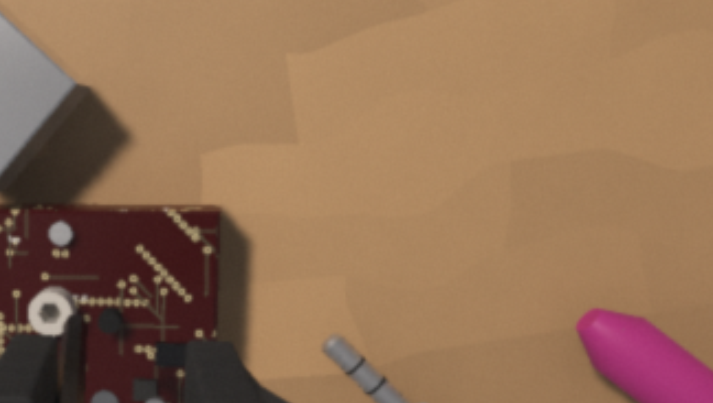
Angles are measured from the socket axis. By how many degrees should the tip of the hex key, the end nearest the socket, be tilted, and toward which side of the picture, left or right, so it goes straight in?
7.9° to the right
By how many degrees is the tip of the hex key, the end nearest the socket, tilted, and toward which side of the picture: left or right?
7.9° to the left
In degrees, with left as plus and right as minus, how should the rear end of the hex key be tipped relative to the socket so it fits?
+7.9°
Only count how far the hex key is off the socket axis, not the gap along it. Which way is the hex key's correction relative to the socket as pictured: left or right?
Left
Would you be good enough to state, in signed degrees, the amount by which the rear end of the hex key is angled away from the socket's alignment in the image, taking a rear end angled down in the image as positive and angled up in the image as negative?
+5.8°
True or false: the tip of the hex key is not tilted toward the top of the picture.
False
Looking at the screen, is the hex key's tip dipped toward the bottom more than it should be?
No
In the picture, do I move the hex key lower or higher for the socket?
Move it lower in the picture.
